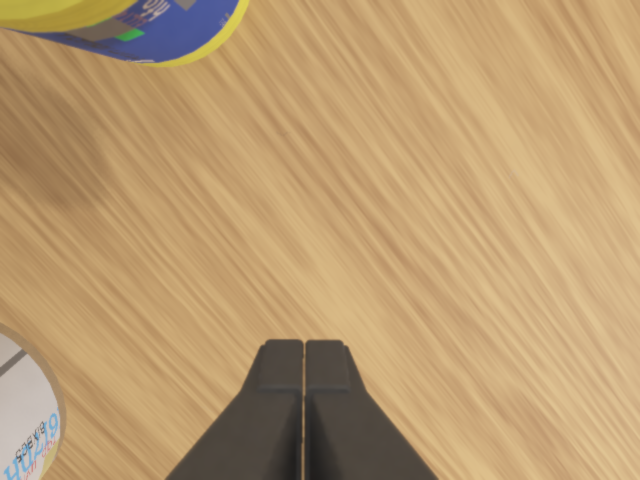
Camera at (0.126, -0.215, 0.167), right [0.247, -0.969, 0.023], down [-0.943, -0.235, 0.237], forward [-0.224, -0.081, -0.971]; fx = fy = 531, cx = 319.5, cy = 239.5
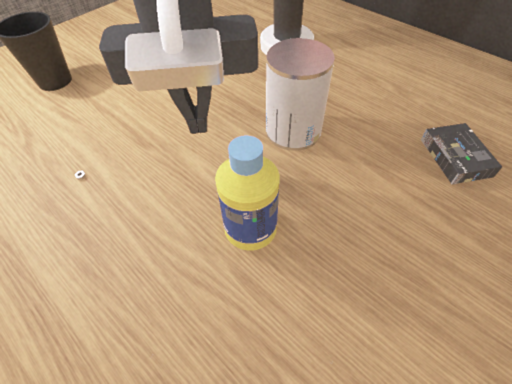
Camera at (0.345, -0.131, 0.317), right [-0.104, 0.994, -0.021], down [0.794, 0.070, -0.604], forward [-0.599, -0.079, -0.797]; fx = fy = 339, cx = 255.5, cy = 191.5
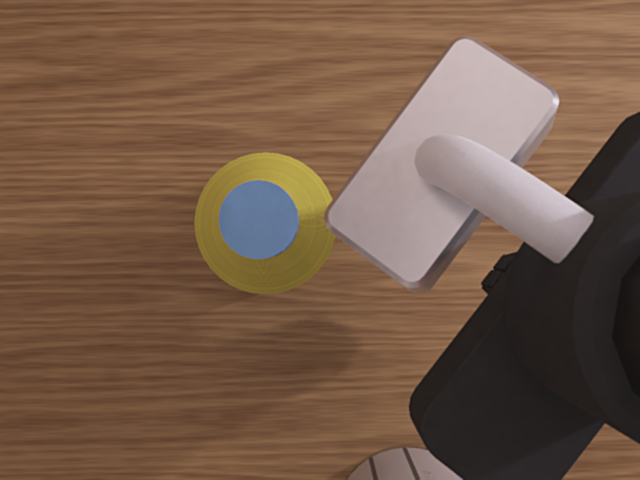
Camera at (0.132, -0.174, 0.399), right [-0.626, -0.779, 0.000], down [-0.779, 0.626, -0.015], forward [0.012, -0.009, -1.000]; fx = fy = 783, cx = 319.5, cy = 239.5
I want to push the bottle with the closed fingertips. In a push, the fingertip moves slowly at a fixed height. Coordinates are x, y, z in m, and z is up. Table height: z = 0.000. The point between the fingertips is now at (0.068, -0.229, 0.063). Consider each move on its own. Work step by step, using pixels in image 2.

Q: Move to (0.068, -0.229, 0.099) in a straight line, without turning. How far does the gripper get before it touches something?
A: Path of the gripper's tip: (198, 126) to (193, 99)
Height above the table: 0.063 m to 0.099 m
Nothing is in the way.
Answer: All the way

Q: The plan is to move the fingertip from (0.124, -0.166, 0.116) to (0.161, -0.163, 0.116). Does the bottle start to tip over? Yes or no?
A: Center of mass: (248, 199)
Path: (246, 127) to (246, 158)
The push is 0.116 m up, and the edge of the base is 0.028 m past the center of mass.
Tipping takes table friction over about 0.2, and most tables have more.
Answer: Yes

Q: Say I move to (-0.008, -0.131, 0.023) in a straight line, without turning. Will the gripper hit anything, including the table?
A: Path of the gripper's tip: (198, 126) to (288, 113)
Height above the table: 0.063 m to 0.023 m
After 0.070 m, a finger hits the can at (267, 60).
Answer: Yes.
